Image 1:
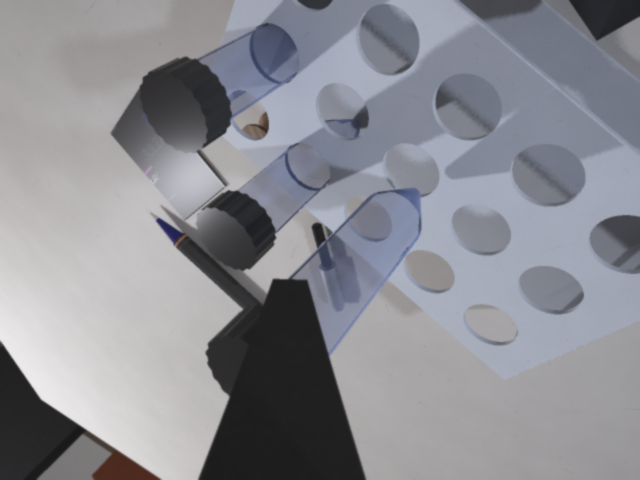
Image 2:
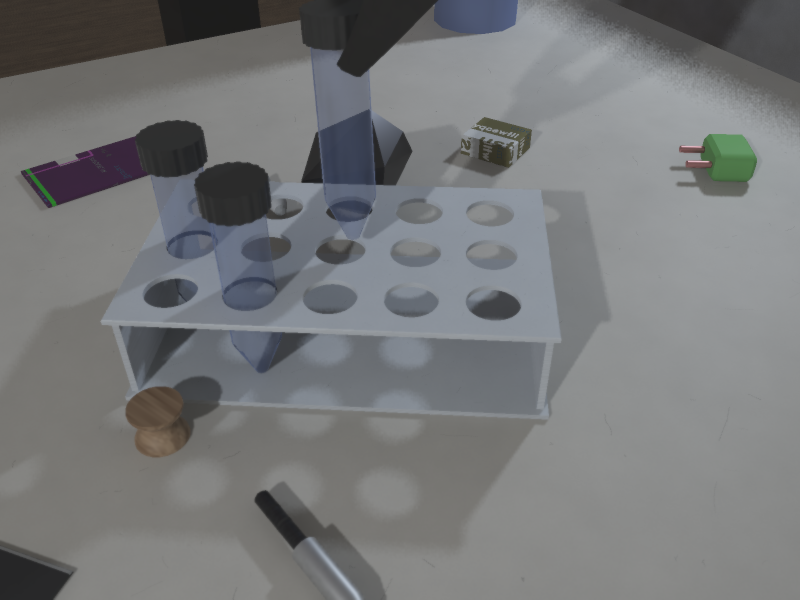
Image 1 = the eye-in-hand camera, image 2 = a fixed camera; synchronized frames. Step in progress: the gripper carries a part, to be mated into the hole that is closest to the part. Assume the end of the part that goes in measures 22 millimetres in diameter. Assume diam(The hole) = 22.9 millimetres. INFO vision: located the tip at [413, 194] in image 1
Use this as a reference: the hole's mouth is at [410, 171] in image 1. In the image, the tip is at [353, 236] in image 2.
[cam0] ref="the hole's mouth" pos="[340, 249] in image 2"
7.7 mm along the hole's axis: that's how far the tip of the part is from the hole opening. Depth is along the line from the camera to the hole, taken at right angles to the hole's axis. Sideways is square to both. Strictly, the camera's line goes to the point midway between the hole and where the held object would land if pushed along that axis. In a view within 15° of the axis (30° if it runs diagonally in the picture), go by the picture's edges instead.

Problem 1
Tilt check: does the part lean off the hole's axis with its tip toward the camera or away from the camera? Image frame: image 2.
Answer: toward

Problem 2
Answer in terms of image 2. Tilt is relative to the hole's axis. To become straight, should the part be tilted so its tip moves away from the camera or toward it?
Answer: It should be tilted so its tip moves away from the camera.

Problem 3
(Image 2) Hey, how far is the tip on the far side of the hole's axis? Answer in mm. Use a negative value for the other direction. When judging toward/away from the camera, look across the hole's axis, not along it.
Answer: -1.8

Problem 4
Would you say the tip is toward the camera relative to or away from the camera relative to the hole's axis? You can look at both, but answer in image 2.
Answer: toward

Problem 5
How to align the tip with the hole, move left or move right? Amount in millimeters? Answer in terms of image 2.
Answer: left, 6.1 mm

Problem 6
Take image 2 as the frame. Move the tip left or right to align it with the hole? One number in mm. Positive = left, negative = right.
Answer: +6.1

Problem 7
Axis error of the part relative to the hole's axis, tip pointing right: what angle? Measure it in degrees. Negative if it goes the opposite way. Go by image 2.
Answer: +1.0
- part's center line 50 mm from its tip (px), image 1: [348, 269]
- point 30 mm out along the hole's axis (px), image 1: [373, 214]
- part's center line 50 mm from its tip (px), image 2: [345, 129]
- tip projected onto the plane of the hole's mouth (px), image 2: [354, 251]
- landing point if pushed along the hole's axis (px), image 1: [421, 183]
